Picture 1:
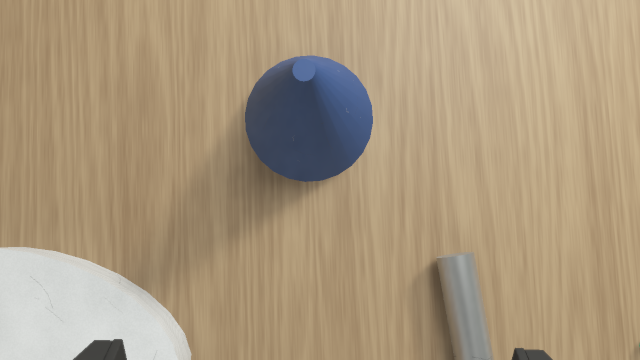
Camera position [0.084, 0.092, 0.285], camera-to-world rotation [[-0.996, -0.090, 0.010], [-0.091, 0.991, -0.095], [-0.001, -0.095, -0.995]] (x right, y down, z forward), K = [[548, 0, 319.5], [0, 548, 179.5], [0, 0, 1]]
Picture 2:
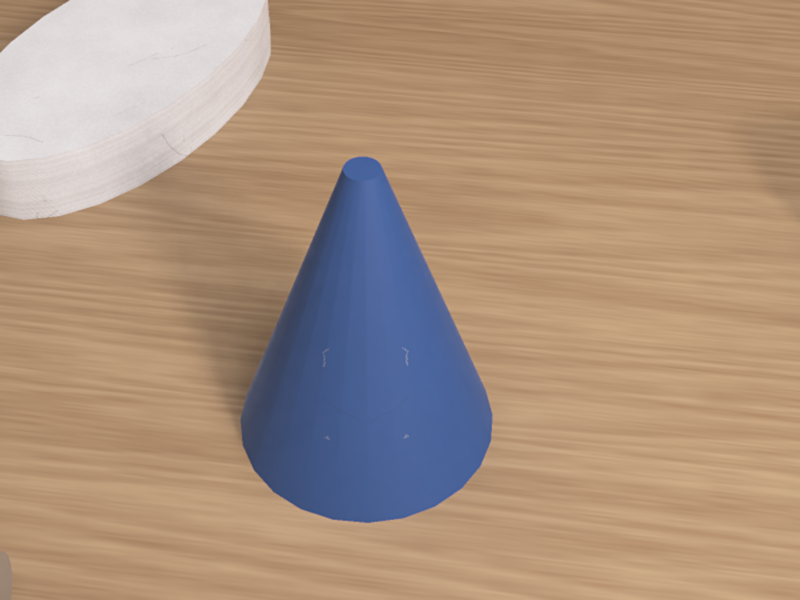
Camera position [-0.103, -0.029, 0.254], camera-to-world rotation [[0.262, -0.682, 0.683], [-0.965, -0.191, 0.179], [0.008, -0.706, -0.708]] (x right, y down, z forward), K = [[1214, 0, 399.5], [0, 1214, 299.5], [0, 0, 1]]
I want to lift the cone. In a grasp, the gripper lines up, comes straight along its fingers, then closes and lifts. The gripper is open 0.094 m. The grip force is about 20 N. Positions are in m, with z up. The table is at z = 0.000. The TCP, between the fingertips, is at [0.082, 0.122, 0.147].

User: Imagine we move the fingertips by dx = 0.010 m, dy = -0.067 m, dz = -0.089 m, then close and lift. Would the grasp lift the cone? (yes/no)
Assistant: no

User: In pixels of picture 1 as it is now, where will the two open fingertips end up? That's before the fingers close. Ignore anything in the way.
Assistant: [197, 139] and [421, 144]
